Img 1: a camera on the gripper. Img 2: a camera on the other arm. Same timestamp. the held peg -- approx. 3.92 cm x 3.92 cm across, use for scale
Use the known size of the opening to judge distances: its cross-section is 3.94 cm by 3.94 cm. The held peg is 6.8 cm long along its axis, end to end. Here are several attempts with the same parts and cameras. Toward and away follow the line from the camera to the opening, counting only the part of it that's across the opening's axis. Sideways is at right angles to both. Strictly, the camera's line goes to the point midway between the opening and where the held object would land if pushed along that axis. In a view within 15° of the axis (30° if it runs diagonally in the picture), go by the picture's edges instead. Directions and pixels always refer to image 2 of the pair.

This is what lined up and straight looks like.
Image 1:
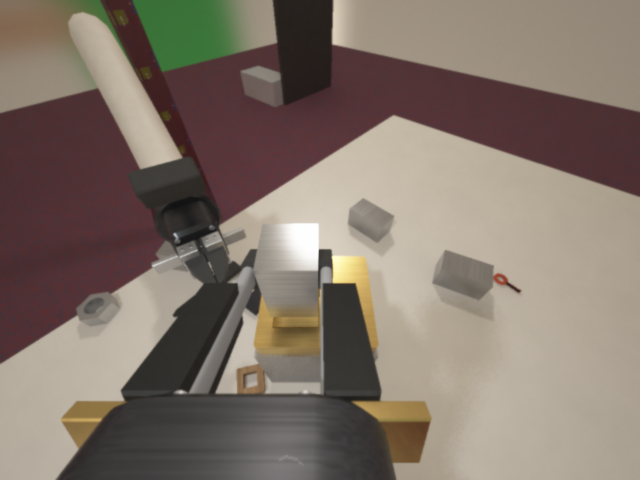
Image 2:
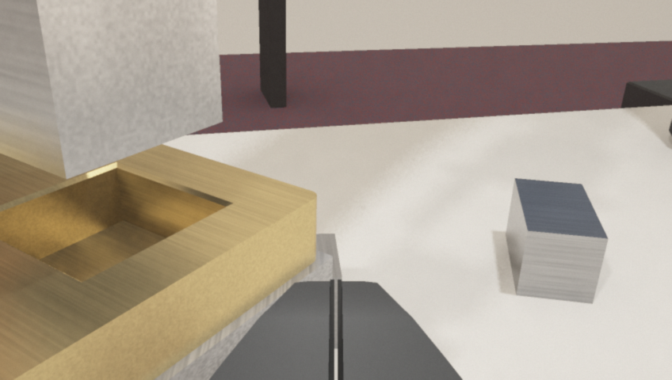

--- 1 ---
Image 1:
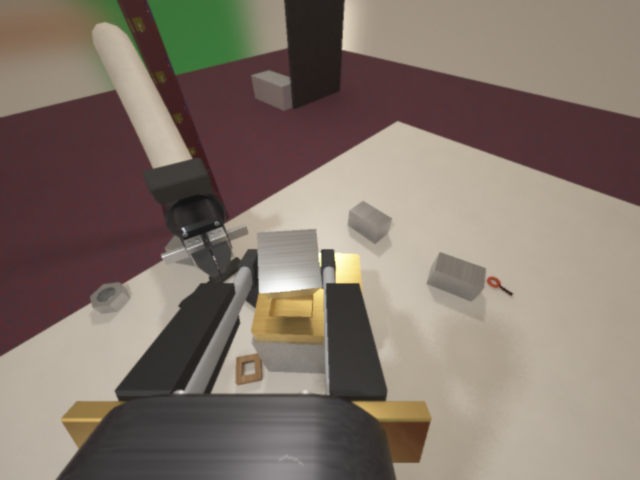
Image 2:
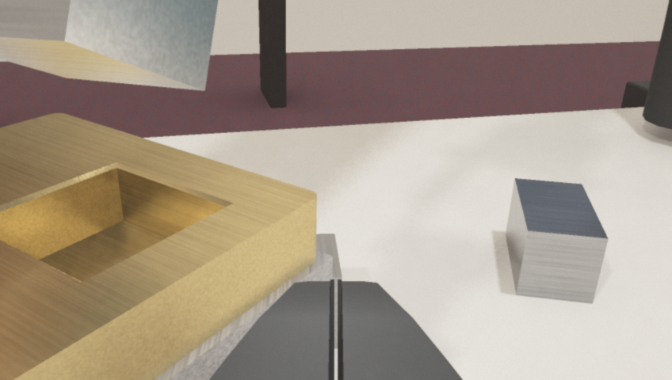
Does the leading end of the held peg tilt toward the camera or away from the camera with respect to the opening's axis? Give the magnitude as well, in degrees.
toward, 20°
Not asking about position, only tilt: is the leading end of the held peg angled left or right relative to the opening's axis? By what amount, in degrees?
left, 16°
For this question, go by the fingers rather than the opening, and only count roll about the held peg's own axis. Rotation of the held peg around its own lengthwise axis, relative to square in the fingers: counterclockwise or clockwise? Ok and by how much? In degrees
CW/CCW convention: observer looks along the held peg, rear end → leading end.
counterclockwise, 6°
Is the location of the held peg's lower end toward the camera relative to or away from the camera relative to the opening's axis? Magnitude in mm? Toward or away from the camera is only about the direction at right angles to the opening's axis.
toward, 2.6 mm
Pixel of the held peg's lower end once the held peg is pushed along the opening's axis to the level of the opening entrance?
[89, 218]
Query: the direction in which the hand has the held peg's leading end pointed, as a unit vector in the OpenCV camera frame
[-0.15, 0.99, 0.00]
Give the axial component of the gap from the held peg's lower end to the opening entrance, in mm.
34.5 mm

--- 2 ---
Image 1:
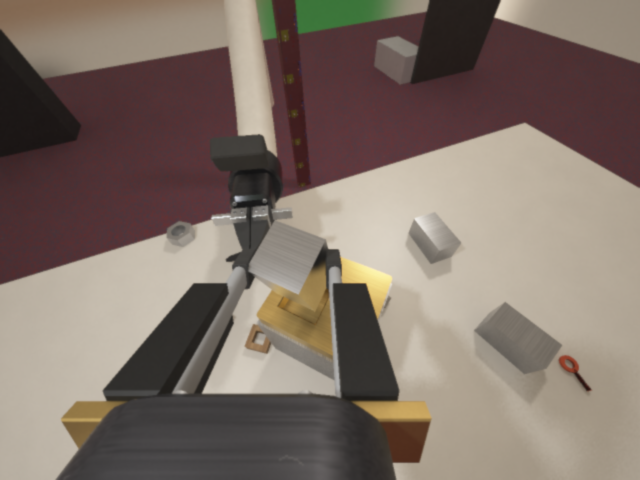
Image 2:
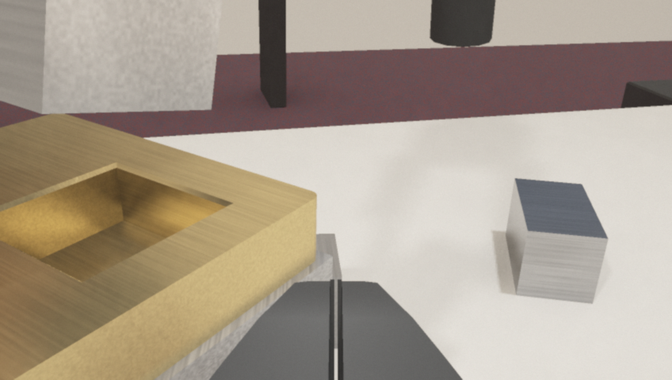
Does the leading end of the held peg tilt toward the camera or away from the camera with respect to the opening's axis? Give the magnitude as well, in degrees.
toward, 7°
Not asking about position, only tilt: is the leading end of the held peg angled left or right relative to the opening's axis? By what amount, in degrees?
left, 11°
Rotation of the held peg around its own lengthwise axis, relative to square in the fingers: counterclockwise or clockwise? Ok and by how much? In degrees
clockwise, 25°
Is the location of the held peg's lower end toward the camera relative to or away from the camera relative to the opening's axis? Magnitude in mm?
toward, 1.1 mm
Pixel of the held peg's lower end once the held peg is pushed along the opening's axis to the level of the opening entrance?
[92, 214]
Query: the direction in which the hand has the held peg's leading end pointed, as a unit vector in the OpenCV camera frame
[-0.15, 0.96, 0.24]
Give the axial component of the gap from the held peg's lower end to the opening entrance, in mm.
28.0 mm

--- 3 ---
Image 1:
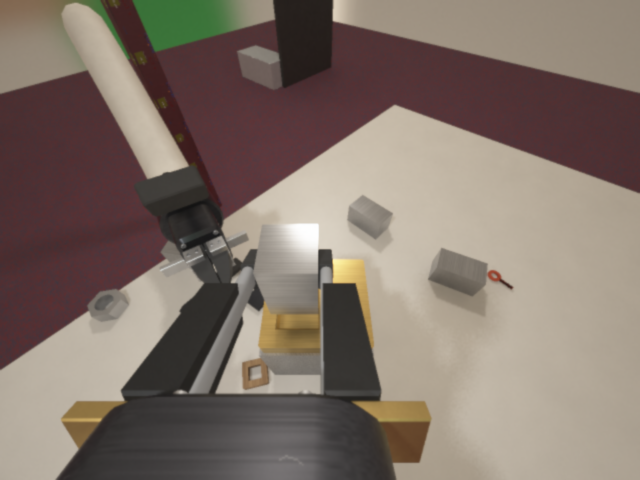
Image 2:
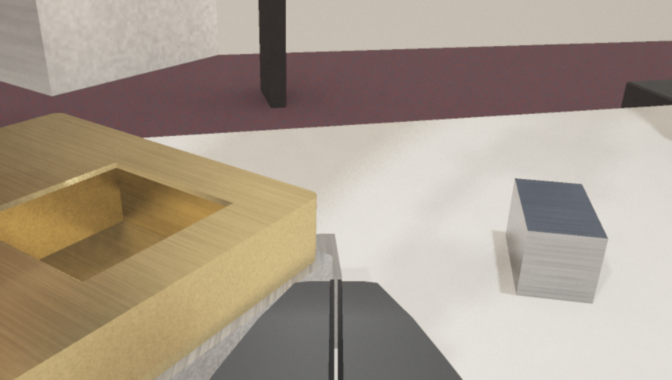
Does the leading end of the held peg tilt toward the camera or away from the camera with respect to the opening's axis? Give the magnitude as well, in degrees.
0°
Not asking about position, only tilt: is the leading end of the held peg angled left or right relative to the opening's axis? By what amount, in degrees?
0°
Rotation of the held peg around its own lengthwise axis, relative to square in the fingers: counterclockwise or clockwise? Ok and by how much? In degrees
0°
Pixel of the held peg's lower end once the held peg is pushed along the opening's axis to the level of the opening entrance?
[102, 211]
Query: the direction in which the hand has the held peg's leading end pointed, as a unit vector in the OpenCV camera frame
[-0.03, 0.91, 0.42]
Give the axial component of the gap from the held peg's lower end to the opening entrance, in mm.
35.0 mm
